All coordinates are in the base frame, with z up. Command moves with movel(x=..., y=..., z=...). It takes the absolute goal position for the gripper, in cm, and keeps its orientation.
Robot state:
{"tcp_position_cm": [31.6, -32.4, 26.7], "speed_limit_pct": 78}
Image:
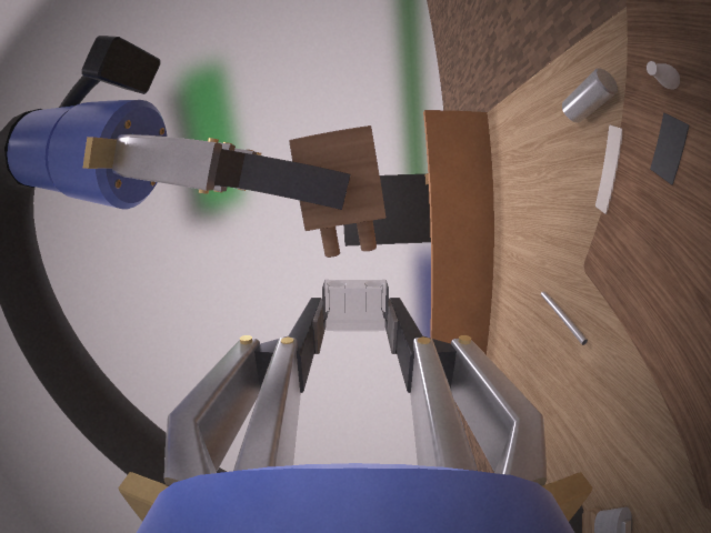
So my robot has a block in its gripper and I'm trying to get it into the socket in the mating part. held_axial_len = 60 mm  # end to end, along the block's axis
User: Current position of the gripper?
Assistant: [31.6, -32.4, 26.7]
